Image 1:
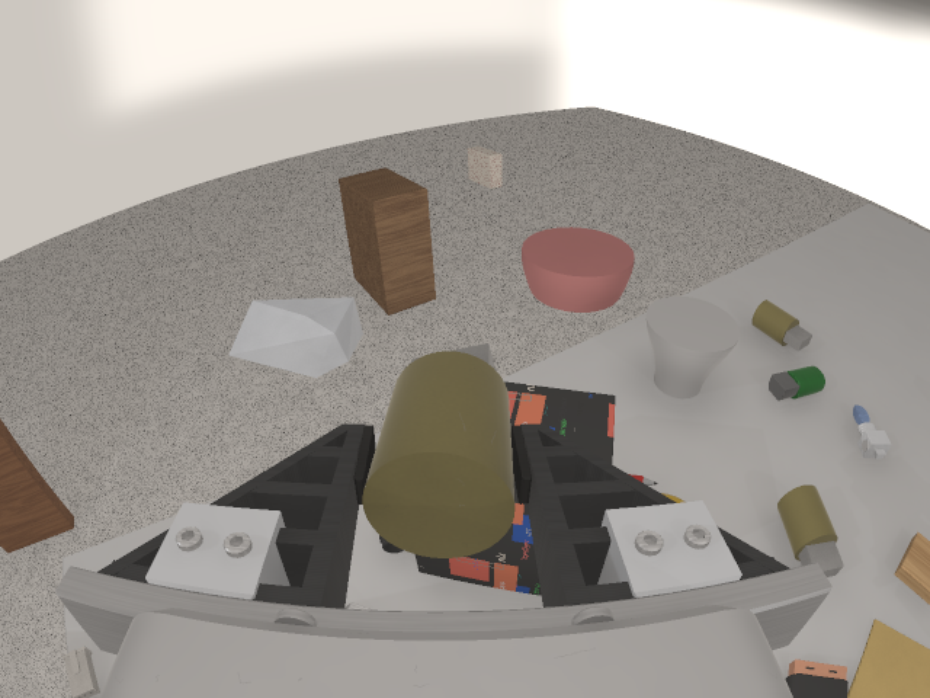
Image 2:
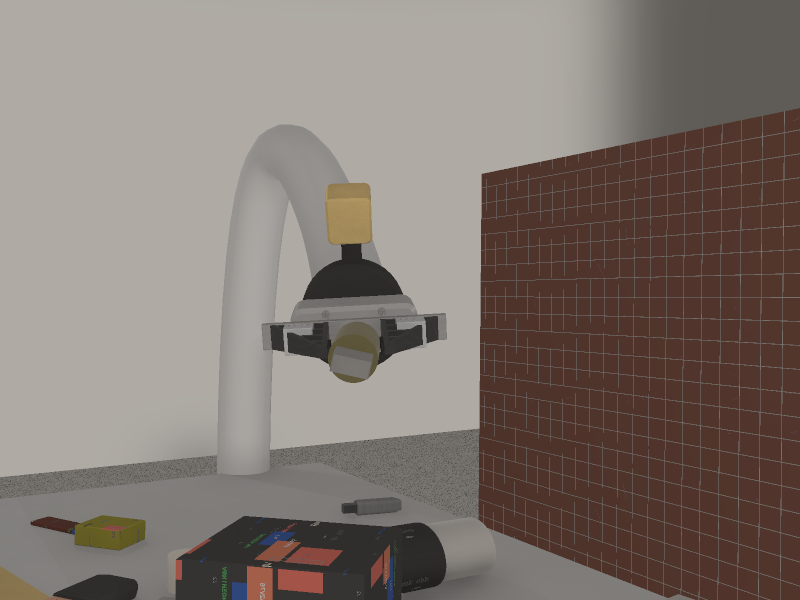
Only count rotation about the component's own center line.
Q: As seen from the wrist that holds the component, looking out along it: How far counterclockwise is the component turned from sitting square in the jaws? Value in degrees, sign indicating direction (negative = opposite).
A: 15
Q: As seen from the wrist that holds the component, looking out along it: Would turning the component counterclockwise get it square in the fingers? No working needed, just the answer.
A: no
